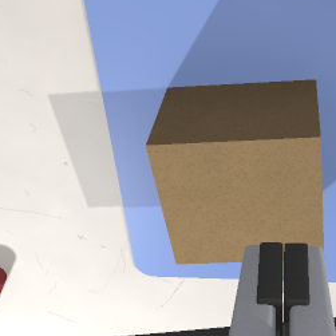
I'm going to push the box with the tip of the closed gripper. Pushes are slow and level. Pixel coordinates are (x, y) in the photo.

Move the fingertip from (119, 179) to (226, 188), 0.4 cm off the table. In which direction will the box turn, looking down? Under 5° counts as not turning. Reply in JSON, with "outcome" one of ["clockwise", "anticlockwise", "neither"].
{"outcome": "anticlockwise"}

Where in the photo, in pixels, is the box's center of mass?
(245, 172)

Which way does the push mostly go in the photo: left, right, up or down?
right
